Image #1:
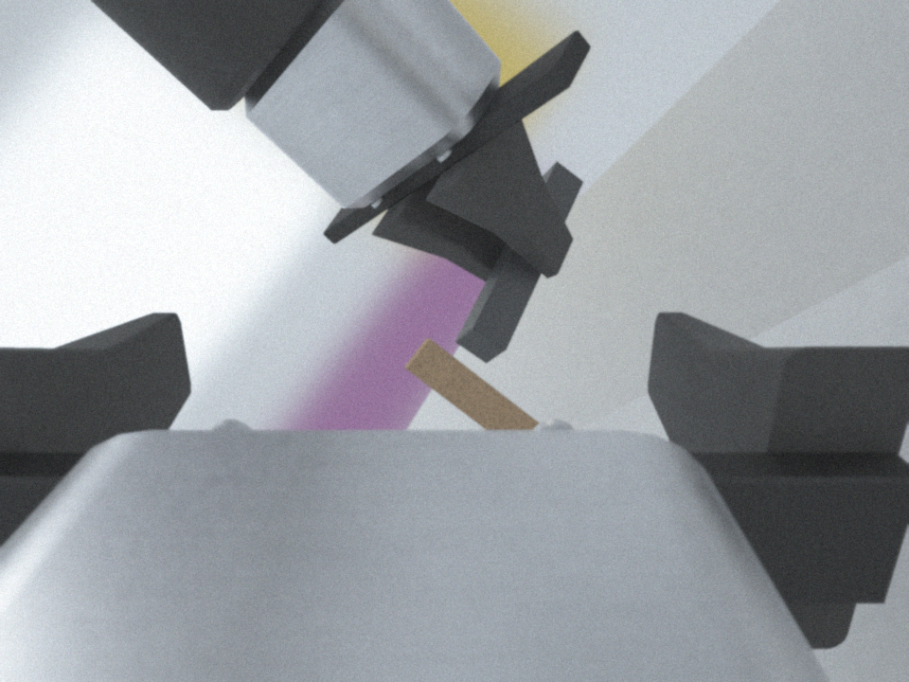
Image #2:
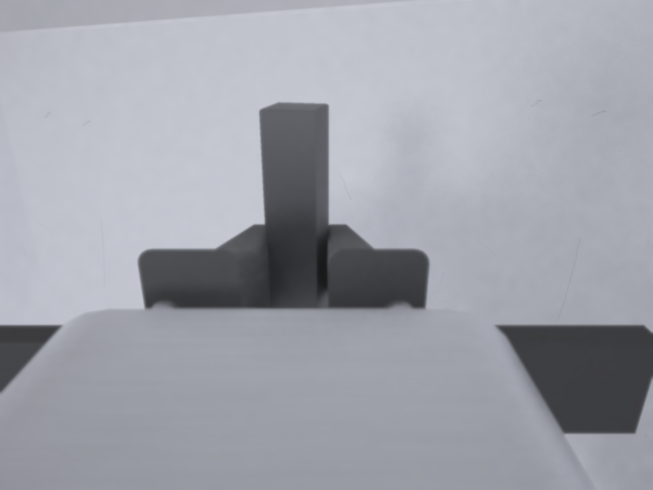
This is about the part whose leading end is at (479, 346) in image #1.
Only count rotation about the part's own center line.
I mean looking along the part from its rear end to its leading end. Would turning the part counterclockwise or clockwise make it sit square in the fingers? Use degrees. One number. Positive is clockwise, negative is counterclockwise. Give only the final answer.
-13.3

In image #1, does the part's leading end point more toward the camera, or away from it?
toward
